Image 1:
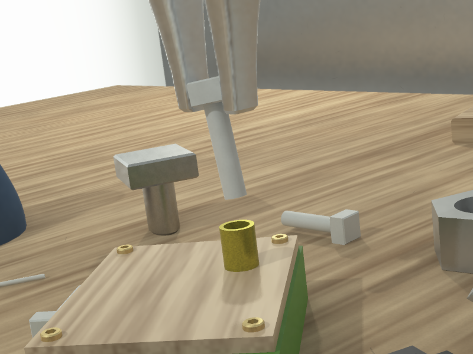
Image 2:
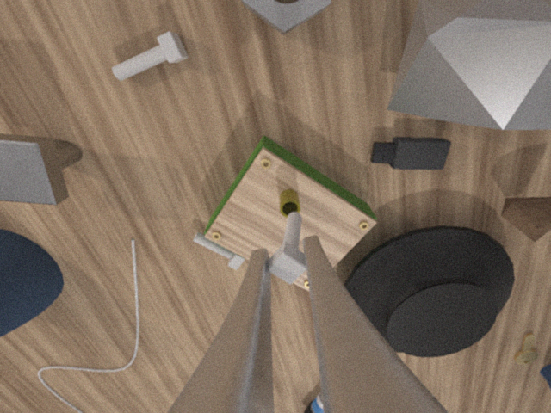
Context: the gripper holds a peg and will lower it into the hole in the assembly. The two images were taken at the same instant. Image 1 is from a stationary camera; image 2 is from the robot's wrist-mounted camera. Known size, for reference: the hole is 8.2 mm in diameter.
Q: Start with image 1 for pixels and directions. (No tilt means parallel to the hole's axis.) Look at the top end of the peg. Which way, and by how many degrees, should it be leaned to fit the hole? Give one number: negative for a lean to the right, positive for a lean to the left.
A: -6°
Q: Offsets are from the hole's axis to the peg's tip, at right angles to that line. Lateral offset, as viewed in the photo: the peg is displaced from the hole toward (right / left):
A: Right
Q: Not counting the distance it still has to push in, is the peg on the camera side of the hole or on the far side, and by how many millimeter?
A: On the camera side, 2 mm.
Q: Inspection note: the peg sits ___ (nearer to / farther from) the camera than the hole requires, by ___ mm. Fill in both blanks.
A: Nearer to, 2 mm
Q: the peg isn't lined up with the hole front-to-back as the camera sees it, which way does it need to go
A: back, away from the camera
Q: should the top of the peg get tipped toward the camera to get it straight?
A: yes
